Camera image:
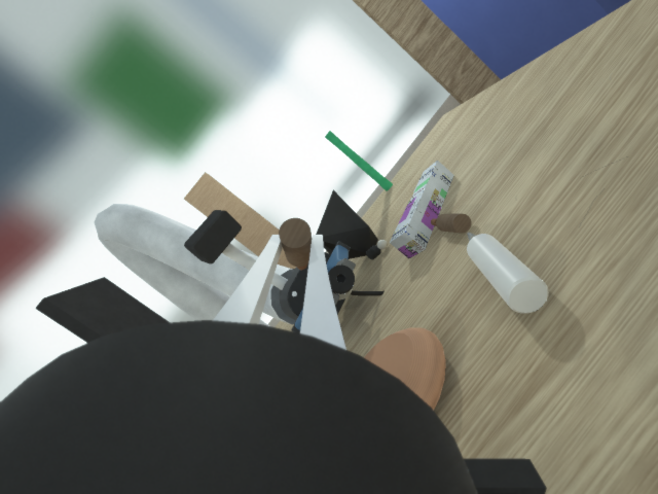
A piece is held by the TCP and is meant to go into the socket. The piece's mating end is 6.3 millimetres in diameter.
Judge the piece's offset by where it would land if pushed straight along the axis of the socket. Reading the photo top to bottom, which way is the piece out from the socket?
Toward the bottom

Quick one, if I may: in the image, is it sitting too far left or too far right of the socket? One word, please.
left

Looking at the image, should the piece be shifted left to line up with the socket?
No

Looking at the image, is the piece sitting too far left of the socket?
Yes
